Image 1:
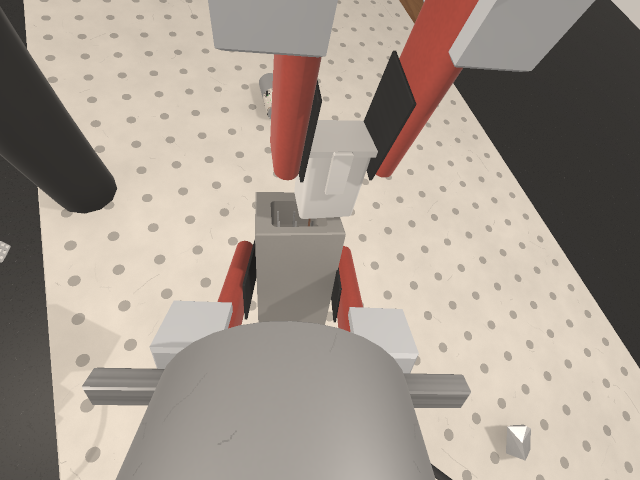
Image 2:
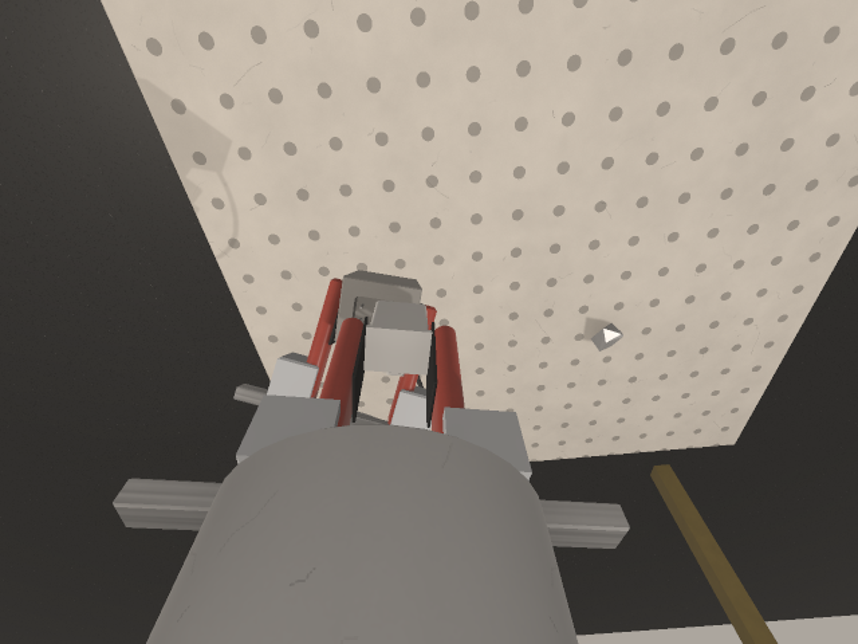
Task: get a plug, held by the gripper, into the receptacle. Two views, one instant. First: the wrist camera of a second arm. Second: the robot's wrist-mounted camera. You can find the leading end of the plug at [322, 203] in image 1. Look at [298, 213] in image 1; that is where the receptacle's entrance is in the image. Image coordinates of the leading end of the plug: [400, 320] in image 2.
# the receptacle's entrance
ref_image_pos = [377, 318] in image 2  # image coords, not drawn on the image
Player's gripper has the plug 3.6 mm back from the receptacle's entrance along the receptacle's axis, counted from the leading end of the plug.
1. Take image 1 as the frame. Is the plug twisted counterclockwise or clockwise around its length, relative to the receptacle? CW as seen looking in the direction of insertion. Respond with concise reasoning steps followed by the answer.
Across its leading end, its midline runs from [296, 204] to [347, 201]
Matched to the receptacle, that would run from [296, 202] to [347, 203]
So it's rolled about 4° counterclockwise
So: Counterclockwise
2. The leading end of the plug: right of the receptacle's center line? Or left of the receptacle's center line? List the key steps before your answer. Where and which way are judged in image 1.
Leading end at [322, 203], receptacle at [298, 213]
Gap along the axis ≈ 3.6 mm
Pushed straight in, it lands at [321, 211]
Its miss has a component of 22.3 px right
Scale that way ≈ 2.74 px/mm
Offset = 22.3 / 2.74 = 8.1 mm
So: Right
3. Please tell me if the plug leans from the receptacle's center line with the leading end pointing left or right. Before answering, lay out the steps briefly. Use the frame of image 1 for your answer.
Leading end at [322, 203]
20 mm back along its center line: [332, 158]
If it were straight, that would be at [330, 150]
The difference has a component of 2.5 px right
At about 3.2 px/mm, that's 2.5 / 3.2 = 0.8 mm
Its back end leans asin(0.8 / 20) = 2° that way, so its leading end points left
So: Left
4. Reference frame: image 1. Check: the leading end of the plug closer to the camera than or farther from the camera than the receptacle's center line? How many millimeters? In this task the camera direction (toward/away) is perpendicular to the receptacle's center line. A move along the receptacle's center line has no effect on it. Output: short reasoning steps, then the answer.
Leading end at [322, 203], receptacle at [298, 213]
Gap along the axis ≈ 3.6 mm
Pushed straight in, it lands at [321, 211]
Its miss has a component of 4.9 px farther from the camera
Scale that way ≈ 1.63 px/mm
Offset = 4.9 / 1.63 = 3.0 mm
So: 3.0 mm farther
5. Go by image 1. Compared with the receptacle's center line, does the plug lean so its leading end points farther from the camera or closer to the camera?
Farther
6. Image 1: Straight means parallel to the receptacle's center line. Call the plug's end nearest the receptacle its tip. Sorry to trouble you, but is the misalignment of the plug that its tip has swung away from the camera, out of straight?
Yes
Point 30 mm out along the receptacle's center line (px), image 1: [305, 131]
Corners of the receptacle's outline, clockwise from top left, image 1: [270, 201], [321, 201], [328, 226], [271, 226]
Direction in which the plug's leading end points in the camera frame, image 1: [-0.14, 0.59, 0.79]
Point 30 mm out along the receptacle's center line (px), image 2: [372, 334]
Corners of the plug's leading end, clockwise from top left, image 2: [376, 299], [426, 304], [422, 339], [374, 335]
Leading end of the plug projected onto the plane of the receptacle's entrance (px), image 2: [400, 318]
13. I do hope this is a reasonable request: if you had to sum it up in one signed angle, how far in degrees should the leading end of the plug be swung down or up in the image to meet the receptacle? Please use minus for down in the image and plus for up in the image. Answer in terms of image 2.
-11°
